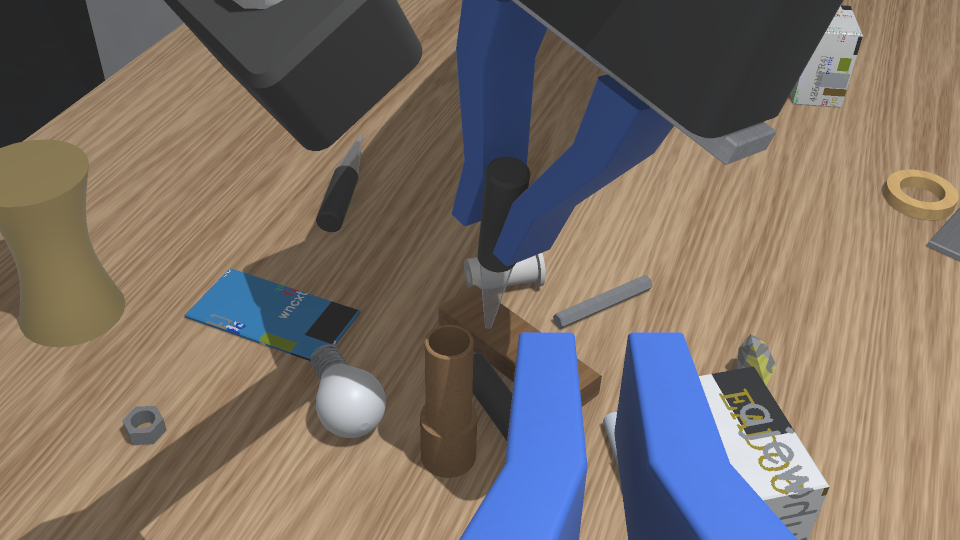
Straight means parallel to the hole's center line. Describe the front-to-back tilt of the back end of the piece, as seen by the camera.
Leaning toward the camera
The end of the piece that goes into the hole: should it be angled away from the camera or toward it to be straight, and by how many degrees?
Toward the camera, 11°
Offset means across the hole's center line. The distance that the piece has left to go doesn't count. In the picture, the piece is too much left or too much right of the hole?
Too much right
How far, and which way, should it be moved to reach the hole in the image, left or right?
12.8 mm left
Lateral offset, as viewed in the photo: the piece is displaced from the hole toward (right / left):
Right
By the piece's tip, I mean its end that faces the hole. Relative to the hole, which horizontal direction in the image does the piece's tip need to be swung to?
Right
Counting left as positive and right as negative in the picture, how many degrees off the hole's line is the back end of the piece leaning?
-3°
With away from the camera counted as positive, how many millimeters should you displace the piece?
-6.0 mm
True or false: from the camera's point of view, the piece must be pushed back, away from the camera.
False
